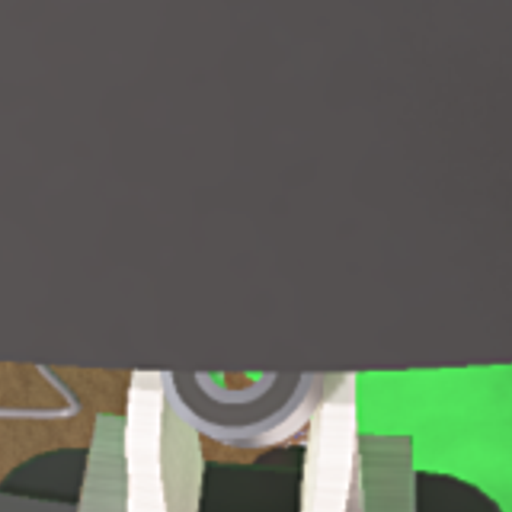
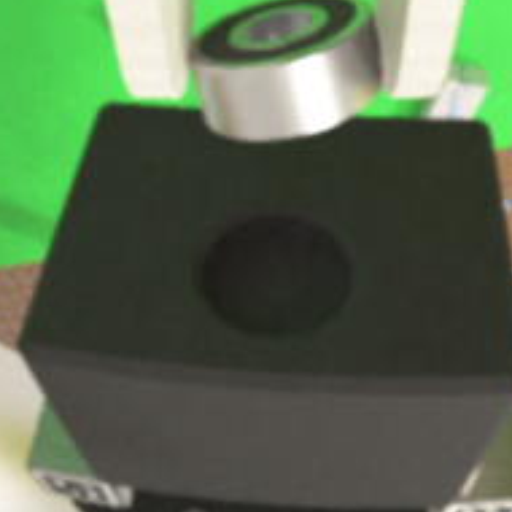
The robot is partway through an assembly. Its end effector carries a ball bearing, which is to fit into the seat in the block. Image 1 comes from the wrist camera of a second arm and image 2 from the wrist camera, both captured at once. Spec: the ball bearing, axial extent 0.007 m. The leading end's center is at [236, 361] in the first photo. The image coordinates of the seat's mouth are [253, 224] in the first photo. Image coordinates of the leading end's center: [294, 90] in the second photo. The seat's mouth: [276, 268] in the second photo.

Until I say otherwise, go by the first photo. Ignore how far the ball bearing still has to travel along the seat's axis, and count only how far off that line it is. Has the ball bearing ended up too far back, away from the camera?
Yes
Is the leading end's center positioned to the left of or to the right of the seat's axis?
left
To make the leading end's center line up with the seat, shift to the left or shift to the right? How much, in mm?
right, 2 mm
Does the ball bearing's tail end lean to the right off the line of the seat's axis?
yes
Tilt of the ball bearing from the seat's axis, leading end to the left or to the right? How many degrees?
left, 15°
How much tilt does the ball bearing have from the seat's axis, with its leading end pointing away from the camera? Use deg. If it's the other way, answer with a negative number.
-15
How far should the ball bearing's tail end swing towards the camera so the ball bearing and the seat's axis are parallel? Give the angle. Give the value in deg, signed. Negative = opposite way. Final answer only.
15
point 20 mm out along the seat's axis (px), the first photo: [252, 340]
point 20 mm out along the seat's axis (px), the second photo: [274, 160]
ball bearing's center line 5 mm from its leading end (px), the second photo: [282, 44]
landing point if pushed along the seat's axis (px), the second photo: [292, 255]
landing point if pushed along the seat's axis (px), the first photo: [232, 206]
